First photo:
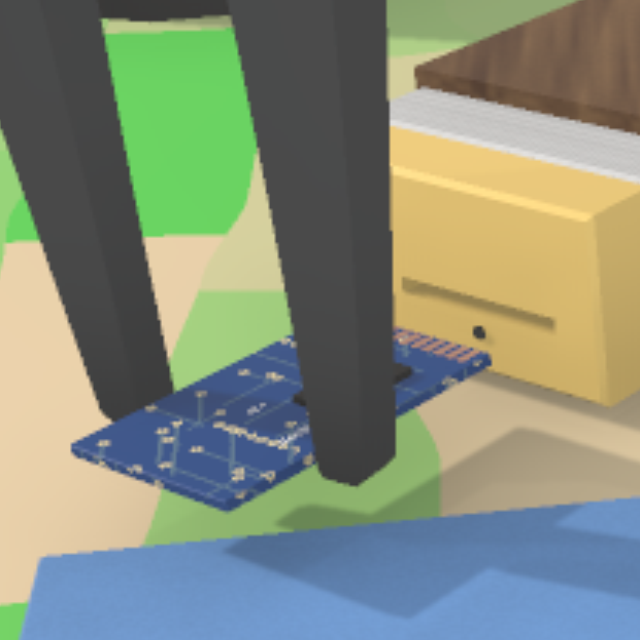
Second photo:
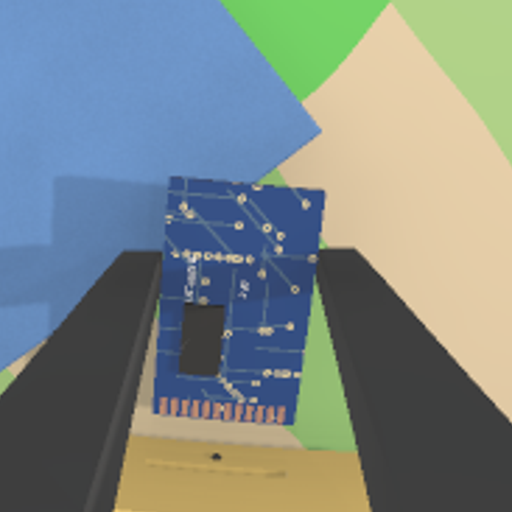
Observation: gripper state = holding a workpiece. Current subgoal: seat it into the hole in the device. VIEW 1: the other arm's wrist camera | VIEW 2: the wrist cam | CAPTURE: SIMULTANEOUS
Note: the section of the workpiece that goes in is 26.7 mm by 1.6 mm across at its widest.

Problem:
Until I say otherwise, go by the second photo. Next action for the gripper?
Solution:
It's lined up and straight, so slide it straight in.
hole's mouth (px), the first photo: (477, 305)
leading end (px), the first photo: (415, 336)
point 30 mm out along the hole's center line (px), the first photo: (319, 388)
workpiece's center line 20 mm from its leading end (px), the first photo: (306, 393)
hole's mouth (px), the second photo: (216, 469)
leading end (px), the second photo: (223, 418)
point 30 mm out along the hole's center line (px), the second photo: (230, 334)
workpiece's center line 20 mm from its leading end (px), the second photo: (233, 324)
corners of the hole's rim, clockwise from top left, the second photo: (146, 459), (286, 470), (286, 477), (145, 466)
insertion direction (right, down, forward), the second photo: [-0.09, 0.98, 0.17]
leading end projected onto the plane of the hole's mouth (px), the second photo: (217, 469)
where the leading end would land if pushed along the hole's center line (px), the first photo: (475, 304)
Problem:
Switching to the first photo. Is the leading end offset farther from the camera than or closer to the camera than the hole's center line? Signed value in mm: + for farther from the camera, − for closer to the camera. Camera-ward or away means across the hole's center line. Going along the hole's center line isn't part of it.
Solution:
0
